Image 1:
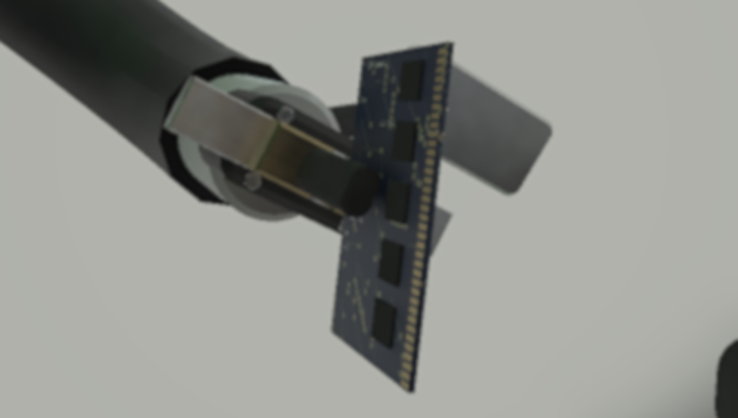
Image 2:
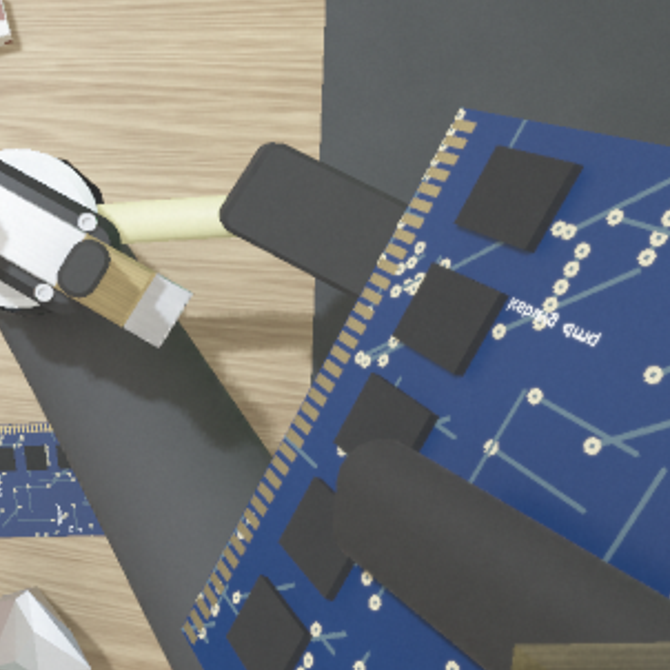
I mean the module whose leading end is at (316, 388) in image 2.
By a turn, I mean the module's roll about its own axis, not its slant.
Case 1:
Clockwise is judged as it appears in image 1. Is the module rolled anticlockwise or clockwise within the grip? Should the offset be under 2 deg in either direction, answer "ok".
Anticlockwise

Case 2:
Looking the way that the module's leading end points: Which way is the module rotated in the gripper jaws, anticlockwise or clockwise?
Clockwise

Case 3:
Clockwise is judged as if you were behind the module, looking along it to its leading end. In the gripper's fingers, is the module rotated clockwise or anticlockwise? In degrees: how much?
Clockwise, 19.6 deg

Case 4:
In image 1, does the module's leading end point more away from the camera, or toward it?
Toward
